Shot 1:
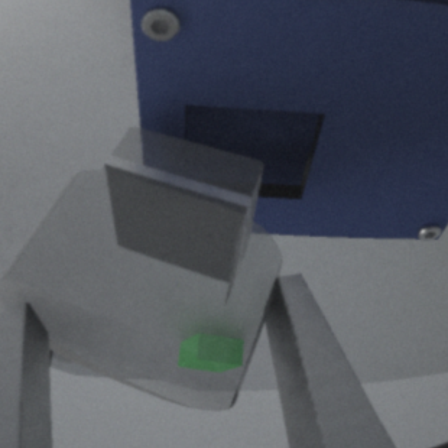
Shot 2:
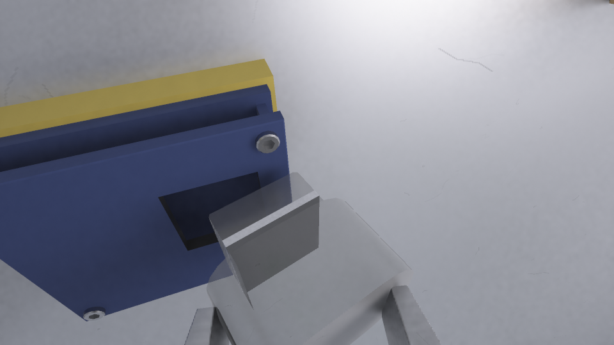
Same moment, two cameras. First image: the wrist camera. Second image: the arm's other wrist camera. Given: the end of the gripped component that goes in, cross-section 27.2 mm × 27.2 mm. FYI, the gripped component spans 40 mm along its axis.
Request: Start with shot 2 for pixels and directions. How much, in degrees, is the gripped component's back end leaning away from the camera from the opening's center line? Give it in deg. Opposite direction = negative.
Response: 1
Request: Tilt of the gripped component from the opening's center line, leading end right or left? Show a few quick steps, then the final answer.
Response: Leading end at [259, 219]
30 mm back along its center line: [317, 299]
If it were straight, that would be at [287, 313]
The difference has a component of 32.8 px right
At about 4.05 px/mm, that's 32.8 / 4.05 = 8.1 mm
Its back end leans asin(8.1 / 30) = 16° that way, so its leading end points left
=> left
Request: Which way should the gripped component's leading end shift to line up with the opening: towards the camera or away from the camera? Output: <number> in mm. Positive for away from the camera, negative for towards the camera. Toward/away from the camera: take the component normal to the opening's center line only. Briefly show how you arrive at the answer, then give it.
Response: Shot 2: leading end at [259, 219], opening at [220, 214]
Shot 1: leading end at [195, 186], opening at [249, 156]
Let g be the gap along the axis, d the offset away from shot 2's camera, and s the offset to the right in shot 2
s ≈ 11.2 mm
In shot 2 it looks 4.0 mm out along the axis: 0.77 g + 0.64 d - 0.04 s = 4.0
In shot 1 it looks 6.4 mm out along the axis: 0.74 g - 0.67 d - 0.08 s = 6.4
Solving: g = 7.7 mm, d = -2.4 mm
=> 2.4
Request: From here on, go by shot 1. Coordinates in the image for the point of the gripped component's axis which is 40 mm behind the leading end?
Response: [110, 352]
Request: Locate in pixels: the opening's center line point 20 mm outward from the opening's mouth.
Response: [248, 233]
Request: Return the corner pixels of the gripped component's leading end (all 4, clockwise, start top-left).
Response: [135, 126], [261, 161], [247, 239], [142, 206]
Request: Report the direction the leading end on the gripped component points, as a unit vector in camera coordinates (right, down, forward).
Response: [0.39, -0.62, 0.68]
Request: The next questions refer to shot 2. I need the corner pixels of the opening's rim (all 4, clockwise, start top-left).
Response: [157, 197], [257, 171], [268, 227], [187, 250]
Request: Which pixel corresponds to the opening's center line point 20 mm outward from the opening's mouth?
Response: [230, 268]
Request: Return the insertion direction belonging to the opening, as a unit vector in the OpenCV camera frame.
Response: [-0.32, -0.68, 0.66]
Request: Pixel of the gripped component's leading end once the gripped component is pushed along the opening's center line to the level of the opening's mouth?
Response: [254, 200]
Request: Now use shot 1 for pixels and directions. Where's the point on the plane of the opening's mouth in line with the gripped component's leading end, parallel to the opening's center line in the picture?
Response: [197, 159]
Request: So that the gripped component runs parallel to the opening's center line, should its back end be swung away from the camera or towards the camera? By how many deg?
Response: away, 2°
